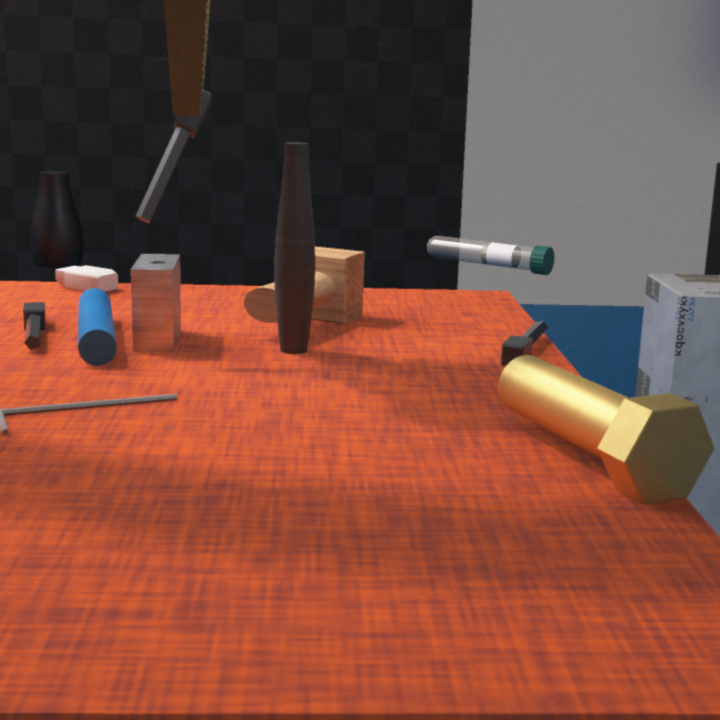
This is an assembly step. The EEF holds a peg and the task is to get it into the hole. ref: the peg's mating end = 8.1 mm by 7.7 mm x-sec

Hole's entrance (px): (157, 262)
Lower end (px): (143, 219)
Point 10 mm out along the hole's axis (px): (157, 244)
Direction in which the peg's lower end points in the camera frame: [-0.37, 0.91, -0.17]
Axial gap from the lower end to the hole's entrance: 27 mm
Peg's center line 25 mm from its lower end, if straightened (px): (142, 170)
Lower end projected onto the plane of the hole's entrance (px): (144, 272)
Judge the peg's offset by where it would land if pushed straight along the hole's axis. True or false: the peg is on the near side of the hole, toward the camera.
True
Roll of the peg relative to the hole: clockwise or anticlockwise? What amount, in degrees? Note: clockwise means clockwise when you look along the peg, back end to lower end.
Hard to tell from this view: somewhere between 5 degrees clockwise and 24 degrees anticlockwise. A closer look or another angle would help.
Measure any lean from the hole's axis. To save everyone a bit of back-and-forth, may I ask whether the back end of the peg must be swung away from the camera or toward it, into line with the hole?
Toward
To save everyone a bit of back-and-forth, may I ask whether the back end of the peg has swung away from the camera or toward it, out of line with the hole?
Away
